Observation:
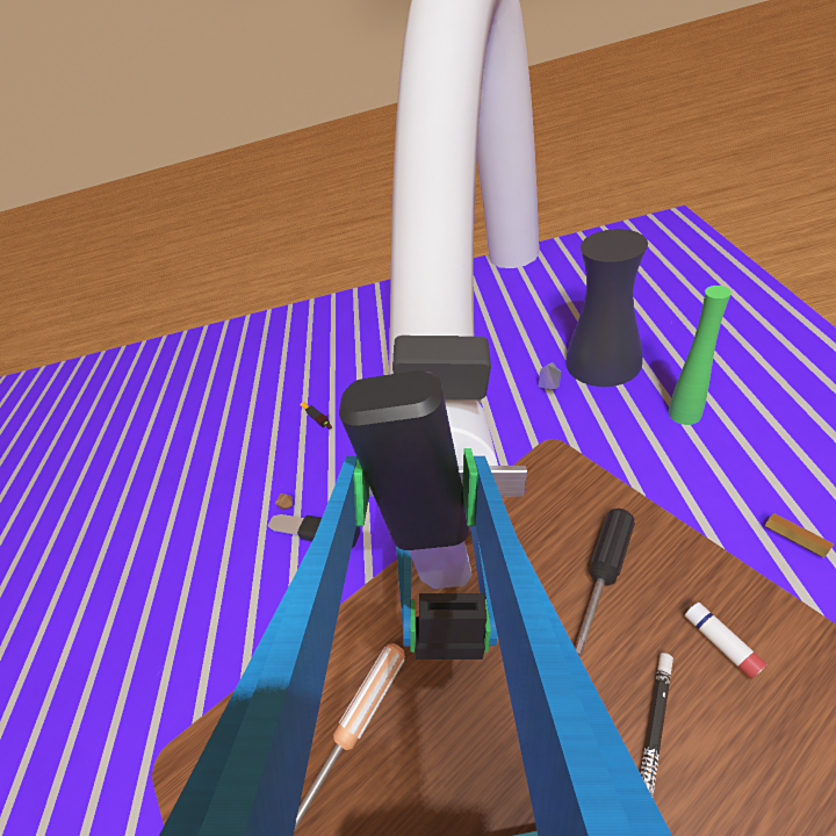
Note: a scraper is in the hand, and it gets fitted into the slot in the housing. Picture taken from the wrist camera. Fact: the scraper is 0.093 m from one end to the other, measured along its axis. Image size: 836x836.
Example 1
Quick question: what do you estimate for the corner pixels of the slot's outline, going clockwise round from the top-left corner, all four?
(428, 602), (475, 601), (476, 608), (429, 608)

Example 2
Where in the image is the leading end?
(449, 586)

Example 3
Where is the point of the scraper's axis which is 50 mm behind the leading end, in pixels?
(423, 504)

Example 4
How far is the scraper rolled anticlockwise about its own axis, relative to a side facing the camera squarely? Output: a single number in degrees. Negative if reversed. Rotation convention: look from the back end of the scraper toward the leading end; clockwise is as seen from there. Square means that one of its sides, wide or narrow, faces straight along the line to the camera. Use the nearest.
-14

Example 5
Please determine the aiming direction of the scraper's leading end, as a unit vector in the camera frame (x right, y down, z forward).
[0.19, 0.69, 0.70]

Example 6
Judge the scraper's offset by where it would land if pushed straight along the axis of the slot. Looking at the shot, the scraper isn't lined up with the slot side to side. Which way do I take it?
Right

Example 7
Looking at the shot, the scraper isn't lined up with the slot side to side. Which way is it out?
Left

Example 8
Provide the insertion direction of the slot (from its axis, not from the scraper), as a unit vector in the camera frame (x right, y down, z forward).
[0.00, 0.72, 0.69]

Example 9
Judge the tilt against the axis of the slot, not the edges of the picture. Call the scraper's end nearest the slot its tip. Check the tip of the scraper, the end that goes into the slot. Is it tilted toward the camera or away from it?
Away from it

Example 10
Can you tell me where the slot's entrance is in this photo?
(452, 605)

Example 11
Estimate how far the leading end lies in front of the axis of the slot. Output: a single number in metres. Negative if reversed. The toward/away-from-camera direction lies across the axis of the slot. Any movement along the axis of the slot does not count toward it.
0.0046

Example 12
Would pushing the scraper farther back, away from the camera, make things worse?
No

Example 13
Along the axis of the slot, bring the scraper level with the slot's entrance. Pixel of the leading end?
(446, 616)

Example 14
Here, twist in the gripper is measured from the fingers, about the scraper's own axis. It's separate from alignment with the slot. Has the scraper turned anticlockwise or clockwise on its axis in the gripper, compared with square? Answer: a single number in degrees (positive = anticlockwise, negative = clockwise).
0
